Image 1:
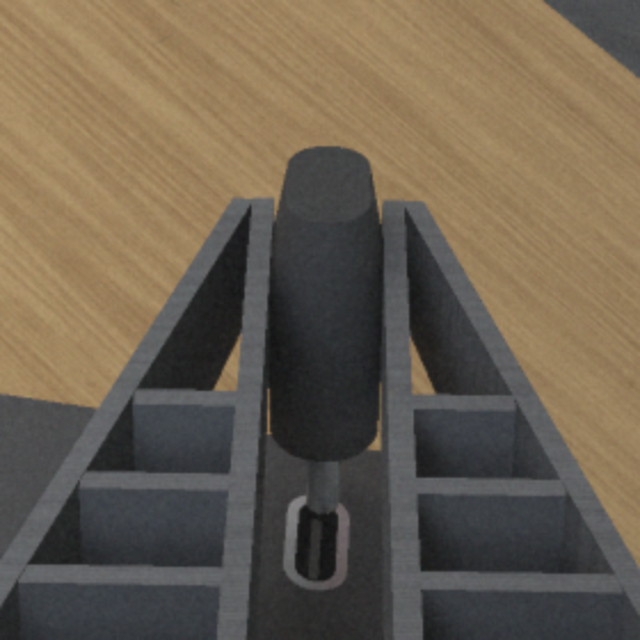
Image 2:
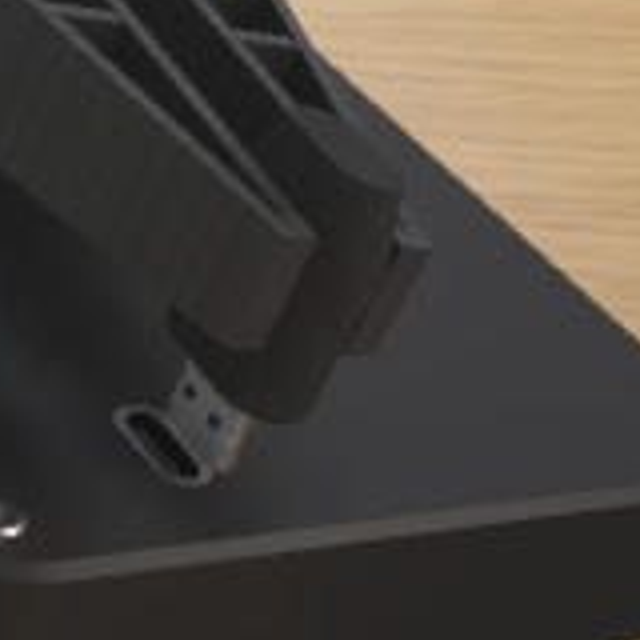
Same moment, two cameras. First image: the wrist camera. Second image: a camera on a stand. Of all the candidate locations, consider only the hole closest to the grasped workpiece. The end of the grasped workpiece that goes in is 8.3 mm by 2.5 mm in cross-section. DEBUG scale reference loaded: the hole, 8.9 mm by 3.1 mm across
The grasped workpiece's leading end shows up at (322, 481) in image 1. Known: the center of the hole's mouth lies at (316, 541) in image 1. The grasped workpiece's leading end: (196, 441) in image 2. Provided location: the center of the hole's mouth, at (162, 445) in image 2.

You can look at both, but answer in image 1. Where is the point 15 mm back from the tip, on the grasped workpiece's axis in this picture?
(325, 319)
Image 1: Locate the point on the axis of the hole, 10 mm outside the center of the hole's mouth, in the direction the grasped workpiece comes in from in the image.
(337, 441)
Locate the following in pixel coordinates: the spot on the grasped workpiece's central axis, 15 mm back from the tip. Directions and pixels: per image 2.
(279, 280)
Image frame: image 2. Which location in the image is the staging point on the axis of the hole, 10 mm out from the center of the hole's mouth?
(196, 336)
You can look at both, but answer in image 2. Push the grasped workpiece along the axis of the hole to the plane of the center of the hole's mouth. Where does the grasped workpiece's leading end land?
(186, 472)
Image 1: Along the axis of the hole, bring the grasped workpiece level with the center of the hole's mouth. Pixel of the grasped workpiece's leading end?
(317, 509)
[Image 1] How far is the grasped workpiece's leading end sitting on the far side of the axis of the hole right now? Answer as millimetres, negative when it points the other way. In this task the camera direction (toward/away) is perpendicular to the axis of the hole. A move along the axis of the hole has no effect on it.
3.6
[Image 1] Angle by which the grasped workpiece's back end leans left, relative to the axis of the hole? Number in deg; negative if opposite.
9
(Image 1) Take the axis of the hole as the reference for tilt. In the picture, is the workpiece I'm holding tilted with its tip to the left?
No
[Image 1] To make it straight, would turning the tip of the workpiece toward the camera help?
No
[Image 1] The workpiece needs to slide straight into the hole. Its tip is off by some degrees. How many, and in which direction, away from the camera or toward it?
2 degrees, toward the camera.
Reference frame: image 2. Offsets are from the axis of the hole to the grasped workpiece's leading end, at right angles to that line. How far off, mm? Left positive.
-2.4 mm
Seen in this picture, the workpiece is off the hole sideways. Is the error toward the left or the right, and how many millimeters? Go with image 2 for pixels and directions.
Toward the right, 2.4 mm
